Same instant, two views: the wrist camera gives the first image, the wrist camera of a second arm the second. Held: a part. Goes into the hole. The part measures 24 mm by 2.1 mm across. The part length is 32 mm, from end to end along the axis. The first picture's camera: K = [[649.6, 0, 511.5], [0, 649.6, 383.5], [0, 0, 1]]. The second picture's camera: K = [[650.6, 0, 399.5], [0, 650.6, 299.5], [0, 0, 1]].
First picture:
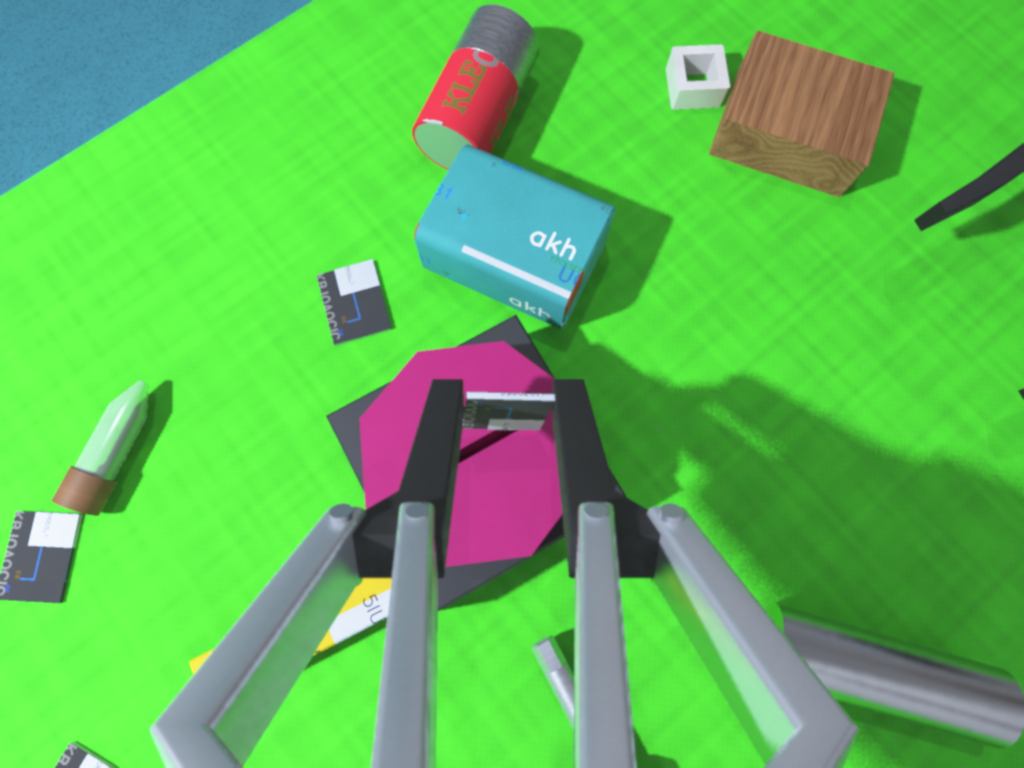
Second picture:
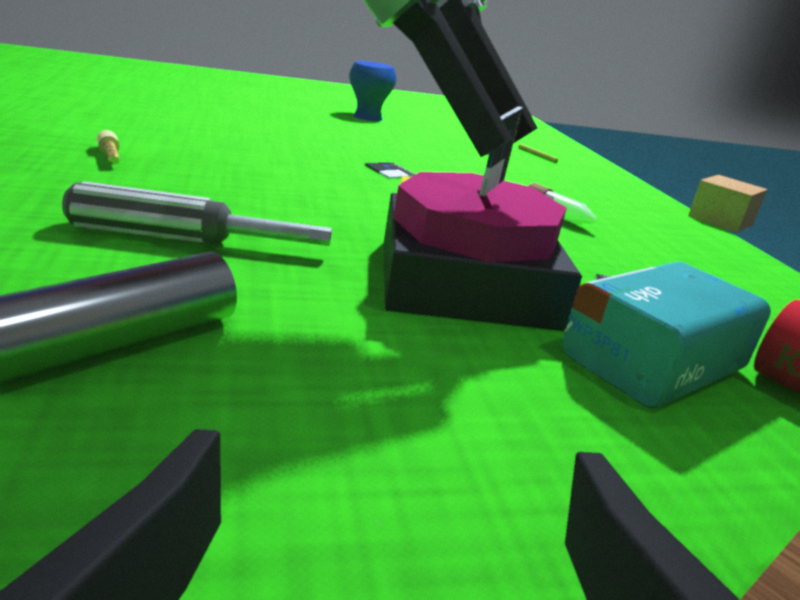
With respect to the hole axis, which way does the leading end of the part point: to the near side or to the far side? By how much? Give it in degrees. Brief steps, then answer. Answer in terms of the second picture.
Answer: If it were straight, the part would be seen about 75° from end-on
It's seen about 68° from end-on
Its rear end leans 75 - 68 = 7° to the near side, so its leading end points to the far side
Answer: 7° to the far side
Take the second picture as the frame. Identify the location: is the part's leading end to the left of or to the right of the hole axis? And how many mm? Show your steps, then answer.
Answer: Leading end at (492, 187), hole at (485, 199)
Gap along the axis ≈ 7.7 mm
Pushed straight in, it lands at (488, 204)
Its miss has a component of 4.5 px right
Scale that way ≈ 2.33 px/mm
Offset = 4.5 / 2.33 = 1.9 mm
Answer: 1.9 mm right
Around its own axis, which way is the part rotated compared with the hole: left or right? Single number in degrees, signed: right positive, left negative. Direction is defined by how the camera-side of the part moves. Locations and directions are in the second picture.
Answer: -30
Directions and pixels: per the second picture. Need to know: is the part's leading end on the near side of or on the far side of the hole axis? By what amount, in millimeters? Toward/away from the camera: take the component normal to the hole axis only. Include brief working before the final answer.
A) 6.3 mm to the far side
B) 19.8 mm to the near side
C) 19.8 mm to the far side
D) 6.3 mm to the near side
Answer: Leading end at (492, 187), hole at (485, 199)
Gap along the axis ≈ 7.7 mm
Pushed straight in, it lands at (488, 204)
Its miss has a component of 4.2 px to the near side
Scale that way ≈ 0.67 px/mm
Offset = 4.2 / 0.67 = 6.3 mm
Answer: D
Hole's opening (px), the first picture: (484, 442)
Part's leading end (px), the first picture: (501, 426)
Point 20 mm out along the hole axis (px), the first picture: (482, 430)
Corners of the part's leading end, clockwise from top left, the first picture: (463, 422), (538, 424), (539, 430), (462, 428)
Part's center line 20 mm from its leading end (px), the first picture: (507, 408)
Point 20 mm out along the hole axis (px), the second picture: (494, 154)
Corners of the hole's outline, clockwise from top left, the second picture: (476, 190), (485, 191), (494, 209), (484, 208)
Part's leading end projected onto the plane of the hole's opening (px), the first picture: (501, 431)
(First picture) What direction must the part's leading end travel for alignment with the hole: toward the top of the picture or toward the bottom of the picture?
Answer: Down
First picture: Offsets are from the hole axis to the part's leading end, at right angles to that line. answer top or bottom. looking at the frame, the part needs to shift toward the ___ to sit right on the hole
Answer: bottom
